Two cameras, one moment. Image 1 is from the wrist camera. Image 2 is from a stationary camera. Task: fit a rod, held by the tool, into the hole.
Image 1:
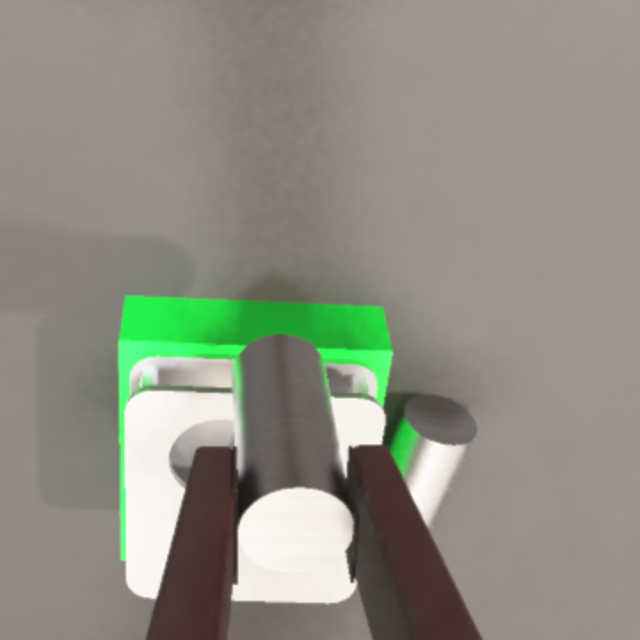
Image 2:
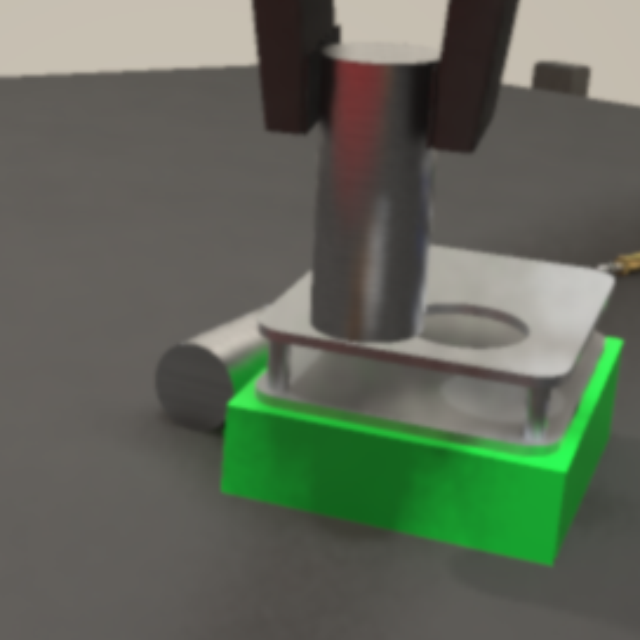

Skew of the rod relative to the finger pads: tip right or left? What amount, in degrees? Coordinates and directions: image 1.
Left, 1 degree
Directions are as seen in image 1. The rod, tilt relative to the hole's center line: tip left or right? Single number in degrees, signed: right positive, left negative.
-1
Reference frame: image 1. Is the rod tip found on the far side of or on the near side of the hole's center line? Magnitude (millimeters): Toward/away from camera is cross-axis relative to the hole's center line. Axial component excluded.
Near side, 34.3 mm
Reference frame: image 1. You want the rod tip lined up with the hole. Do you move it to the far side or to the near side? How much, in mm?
Far side, 34.3 mm
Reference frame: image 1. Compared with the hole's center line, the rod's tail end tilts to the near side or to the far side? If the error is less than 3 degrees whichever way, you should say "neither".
neither
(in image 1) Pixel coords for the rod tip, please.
(278, 373)
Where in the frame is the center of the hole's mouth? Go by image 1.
(221, 461)
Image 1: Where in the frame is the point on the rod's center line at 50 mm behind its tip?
(295, 522)
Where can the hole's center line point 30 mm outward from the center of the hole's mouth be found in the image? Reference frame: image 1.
(220, 542)
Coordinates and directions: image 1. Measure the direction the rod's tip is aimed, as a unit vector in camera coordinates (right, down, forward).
[-0.03, -0.57, 0.82]
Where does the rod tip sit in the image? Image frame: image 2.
(366, 323)
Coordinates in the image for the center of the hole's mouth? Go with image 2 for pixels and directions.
(464, 325)
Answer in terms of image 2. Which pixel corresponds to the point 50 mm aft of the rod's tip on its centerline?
(381, 66)
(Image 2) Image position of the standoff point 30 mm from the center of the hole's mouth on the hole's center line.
(478, 189)
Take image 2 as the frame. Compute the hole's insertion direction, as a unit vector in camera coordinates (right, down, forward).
[-0.03, 0.94, 0.35]
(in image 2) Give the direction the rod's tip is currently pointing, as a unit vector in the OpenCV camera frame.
[-0.01, 0.94, 0.35]
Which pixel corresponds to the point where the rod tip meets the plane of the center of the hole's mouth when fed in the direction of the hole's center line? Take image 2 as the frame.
(362, 372)
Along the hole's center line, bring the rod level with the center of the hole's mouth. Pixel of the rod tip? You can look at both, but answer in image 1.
(276, 349)
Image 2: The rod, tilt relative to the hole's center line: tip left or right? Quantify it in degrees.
Right, 1 degree
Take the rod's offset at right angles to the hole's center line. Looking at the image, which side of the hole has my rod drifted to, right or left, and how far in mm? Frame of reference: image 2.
Left, 19.6 mm
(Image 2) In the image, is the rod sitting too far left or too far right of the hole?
Left
